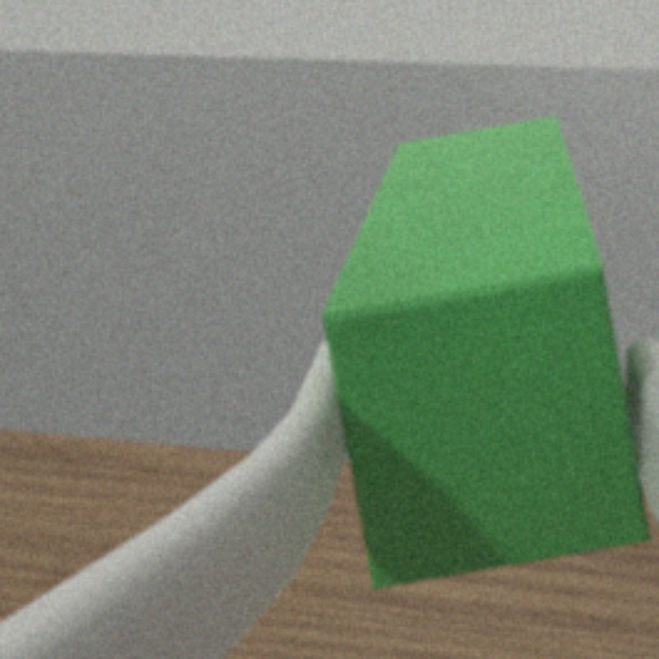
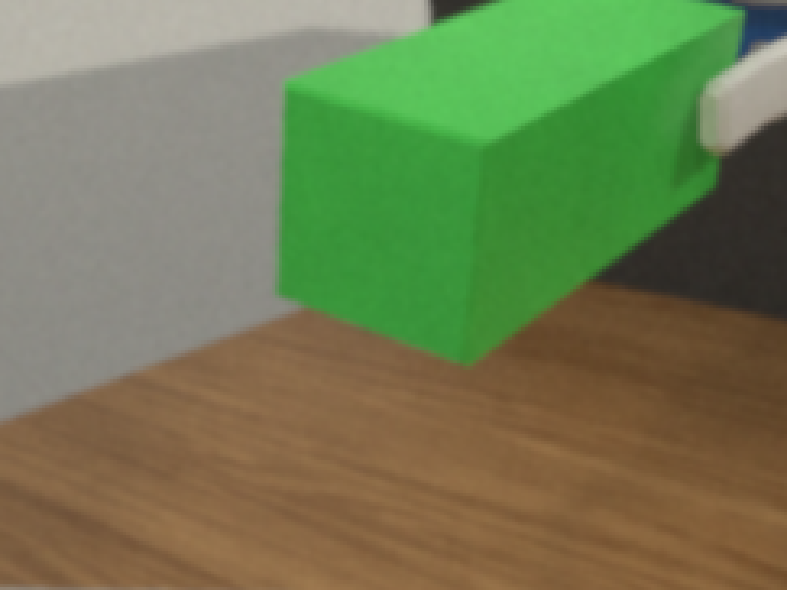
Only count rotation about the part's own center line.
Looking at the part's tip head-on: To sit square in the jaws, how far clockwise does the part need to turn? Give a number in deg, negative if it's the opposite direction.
-10

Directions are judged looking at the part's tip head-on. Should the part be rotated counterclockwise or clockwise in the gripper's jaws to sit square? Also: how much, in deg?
10° counterclockwise

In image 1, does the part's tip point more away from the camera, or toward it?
away

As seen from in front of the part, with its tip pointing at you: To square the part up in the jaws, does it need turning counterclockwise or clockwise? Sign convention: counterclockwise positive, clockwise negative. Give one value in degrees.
+10
